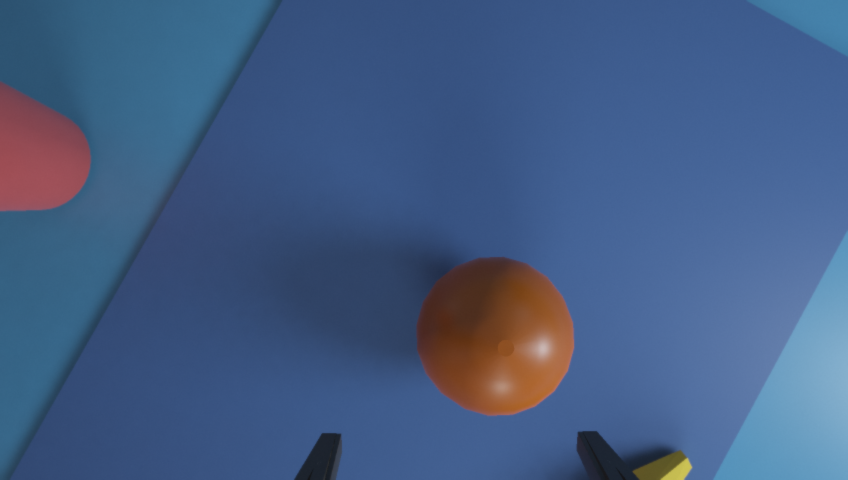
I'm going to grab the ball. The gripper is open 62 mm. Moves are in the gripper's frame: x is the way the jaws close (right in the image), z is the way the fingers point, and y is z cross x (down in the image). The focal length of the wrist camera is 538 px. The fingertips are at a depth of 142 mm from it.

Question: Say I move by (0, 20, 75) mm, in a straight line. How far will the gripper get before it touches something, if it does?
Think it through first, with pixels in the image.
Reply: Path of the gripper's tip: (459, 441) to (445, 373)
Height above the table: 115 mm to 38 mm
After 57 mm, a finger hits the ball at (533, 380).
Answer: About 57 mm
